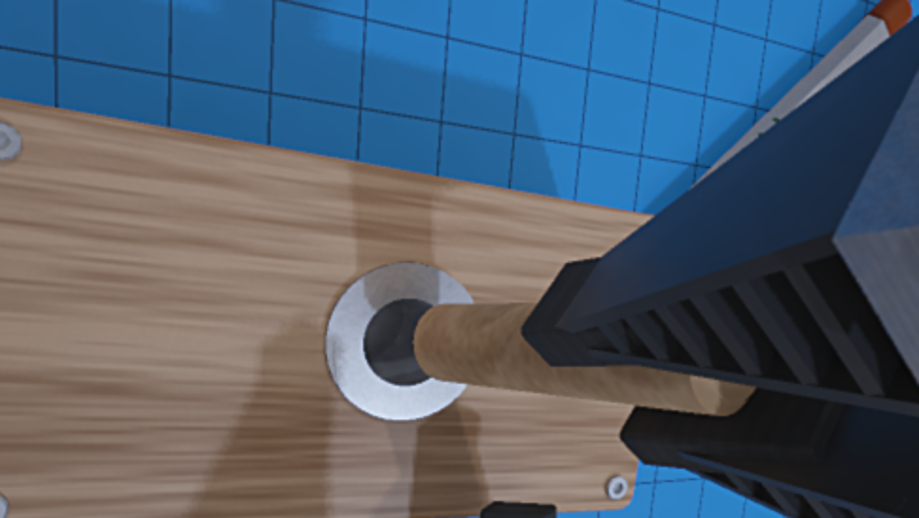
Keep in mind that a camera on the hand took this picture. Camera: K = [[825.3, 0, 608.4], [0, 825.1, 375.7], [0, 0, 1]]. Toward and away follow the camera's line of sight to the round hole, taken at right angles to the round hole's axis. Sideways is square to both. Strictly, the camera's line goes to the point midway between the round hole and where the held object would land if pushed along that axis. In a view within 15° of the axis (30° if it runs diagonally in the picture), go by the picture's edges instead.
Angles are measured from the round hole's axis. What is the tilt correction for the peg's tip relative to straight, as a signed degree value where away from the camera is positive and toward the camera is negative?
+7°
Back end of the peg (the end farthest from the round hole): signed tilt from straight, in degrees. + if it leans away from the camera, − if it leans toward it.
7°
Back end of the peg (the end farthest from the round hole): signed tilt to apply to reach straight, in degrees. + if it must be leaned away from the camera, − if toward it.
-7°
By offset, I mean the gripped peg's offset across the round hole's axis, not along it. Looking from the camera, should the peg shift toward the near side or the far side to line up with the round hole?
Near side
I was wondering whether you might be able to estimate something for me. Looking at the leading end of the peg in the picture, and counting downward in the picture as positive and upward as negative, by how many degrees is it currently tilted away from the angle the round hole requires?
+13°
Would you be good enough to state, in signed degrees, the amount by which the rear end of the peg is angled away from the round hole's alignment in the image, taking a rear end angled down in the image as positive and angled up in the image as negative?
-13°
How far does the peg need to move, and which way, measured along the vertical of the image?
2.9 mm toward the bottom
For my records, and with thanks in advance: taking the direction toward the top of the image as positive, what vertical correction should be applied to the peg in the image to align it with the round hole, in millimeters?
-2.9 mm
